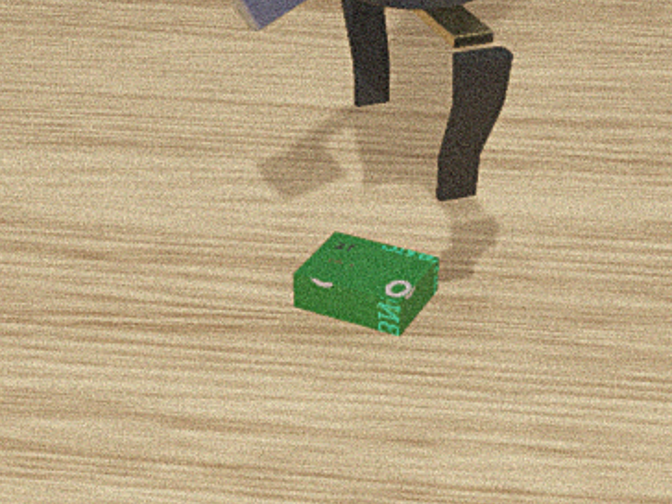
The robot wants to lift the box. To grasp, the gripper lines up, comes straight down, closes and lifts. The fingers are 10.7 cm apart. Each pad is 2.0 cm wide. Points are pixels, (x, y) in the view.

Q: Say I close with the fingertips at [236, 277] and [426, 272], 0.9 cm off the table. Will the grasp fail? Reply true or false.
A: true
